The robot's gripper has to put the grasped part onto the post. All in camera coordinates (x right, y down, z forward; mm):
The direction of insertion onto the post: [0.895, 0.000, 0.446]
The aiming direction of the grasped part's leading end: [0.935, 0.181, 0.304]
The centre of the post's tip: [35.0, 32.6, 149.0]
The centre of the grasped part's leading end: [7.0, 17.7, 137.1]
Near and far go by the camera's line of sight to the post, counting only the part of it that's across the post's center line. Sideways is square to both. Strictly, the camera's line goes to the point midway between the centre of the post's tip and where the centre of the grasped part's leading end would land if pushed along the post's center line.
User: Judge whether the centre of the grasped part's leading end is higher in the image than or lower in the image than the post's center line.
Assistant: Higher

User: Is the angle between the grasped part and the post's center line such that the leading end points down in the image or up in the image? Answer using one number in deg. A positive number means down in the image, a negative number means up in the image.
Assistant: 12

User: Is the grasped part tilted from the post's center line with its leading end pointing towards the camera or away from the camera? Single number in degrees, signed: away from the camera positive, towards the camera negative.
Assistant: -6
